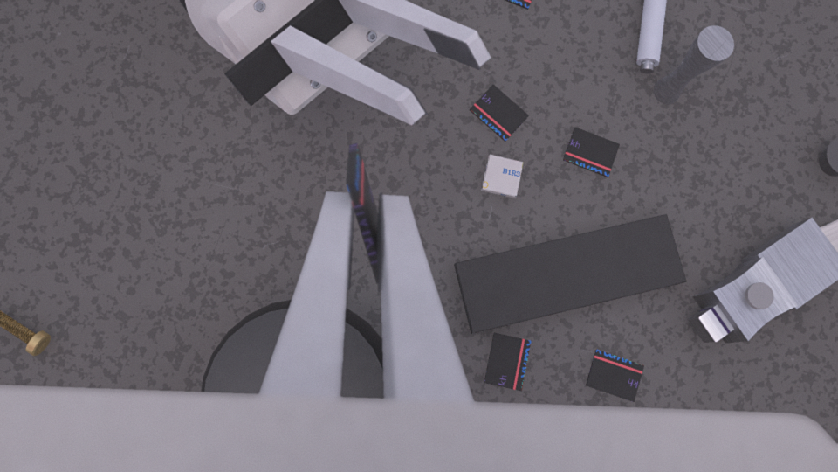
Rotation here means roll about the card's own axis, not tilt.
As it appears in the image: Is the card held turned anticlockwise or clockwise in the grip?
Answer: Anticlockwise

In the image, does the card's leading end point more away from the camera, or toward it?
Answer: Away

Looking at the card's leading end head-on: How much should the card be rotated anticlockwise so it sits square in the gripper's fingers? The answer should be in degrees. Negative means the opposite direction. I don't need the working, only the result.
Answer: 19
